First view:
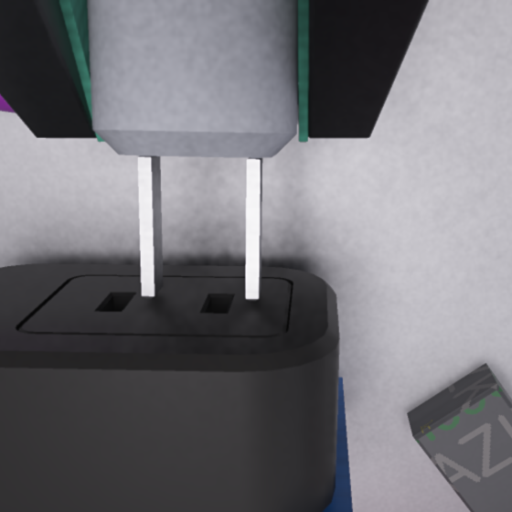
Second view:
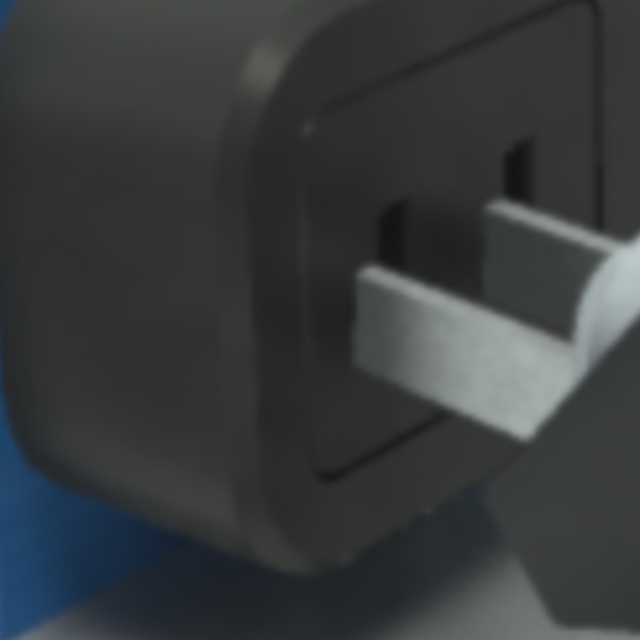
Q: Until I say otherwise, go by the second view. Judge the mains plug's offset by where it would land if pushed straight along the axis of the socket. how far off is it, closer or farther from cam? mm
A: closer, 3.0 mm
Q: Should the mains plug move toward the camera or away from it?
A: away
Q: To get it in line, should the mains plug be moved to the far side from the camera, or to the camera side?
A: To the far side from the camera, 3.0 mm.
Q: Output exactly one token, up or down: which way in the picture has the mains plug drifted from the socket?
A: down
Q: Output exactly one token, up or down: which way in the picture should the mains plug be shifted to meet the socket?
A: up
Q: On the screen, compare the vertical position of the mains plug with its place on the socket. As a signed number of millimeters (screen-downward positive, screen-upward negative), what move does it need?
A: -3.5 mm
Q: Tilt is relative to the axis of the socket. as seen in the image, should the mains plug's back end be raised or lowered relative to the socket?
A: it should be raised.
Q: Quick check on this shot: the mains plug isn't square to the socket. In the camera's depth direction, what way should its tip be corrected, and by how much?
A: Away from the camera, 1.9°
